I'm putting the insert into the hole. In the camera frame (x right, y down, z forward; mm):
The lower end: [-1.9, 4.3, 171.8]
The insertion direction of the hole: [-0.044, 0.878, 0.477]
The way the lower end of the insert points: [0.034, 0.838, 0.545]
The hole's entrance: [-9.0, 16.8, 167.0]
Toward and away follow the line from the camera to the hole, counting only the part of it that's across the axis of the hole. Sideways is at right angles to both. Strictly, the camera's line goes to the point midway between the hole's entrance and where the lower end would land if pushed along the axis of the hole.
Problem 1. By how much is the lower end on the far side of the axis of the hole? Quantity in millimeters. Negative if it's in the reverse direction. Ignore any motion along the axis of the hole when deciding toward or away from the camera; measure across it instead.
10.2
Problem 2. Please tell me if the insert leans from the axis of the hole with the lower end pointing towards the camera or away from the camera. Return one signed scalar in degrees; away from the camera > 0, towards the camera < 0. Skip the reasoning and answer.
4
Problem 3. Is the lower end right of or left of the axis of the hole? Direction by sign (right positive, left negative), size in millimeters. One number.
6.8
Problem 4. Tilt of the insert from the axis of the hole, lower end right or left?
Right
